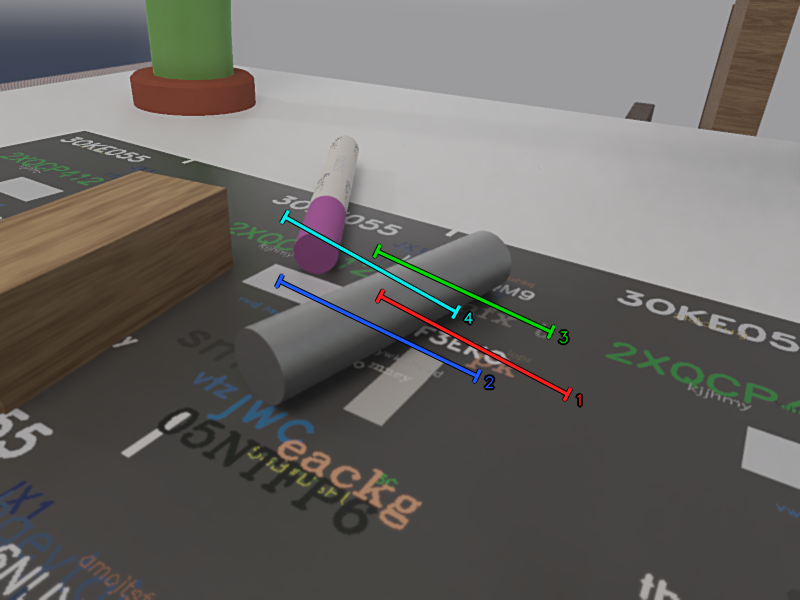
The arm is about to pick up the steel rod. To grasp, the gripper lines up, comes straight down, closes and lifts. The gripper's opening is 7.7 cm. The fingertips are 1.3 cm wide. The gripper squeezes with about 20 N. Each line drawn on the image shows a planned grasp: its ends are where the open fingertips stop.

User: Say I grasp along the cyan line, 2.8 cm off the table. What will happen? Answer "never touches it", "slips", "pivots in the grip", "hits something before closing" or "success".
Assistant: never touches it
